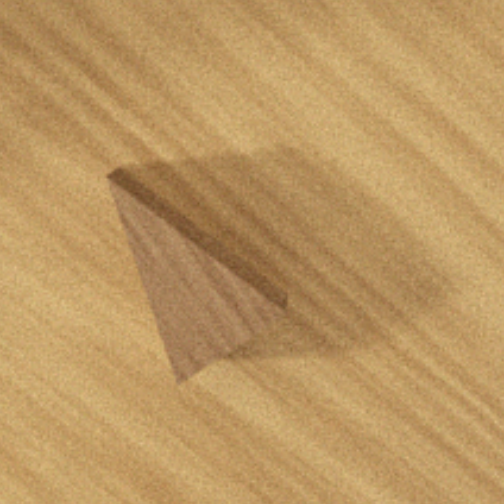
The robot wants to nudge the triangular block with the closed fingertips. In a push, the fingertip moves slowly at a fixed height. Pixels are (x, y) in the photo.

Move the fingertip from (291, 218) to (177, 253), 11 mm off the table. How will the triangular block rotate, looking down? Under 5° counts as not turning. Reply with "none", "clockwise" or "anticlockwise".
anticlockwise
